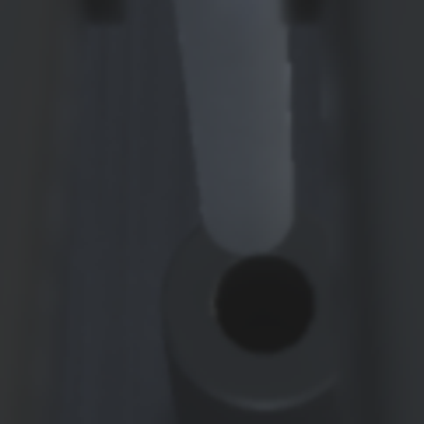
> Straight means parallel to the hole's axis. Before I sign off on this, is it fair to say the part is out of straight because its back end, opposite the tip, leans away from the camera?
Yes
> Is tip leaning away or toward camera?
toward
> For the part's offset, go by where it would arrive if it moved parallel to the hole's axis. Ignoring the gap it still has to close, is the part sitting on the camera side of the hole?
No
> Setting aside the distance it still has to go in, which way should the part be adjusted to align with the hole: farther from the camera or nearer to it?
Nearer
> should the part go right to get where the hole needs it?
yes
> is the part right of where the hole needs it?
no
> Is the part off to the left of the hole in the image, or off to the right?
It's off to the left.
